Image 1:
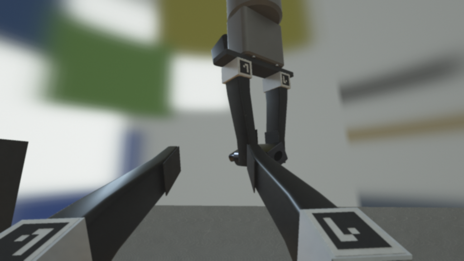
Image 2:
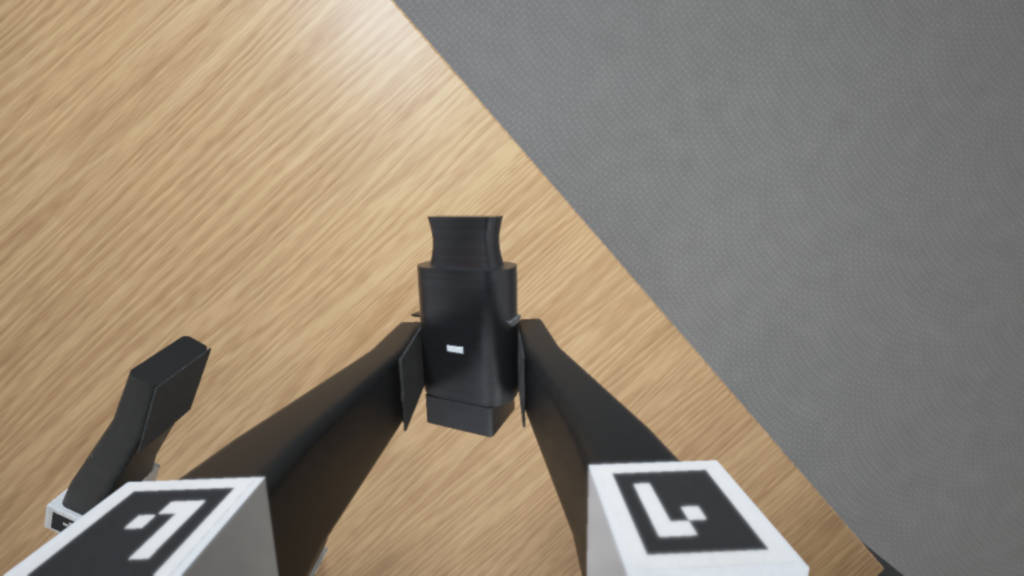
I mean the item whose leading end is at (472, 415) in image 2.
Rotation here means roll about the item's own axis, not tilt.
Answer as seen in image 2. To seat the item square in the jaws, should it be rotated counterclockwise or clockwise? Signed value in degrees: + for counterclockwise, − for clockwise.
25
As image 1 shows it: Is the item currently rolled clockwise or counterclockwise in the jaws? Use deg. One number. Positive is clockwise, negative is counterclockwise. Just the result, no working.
-25
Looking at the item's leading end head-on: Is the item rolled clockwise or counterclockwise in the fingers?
Counterclockwise
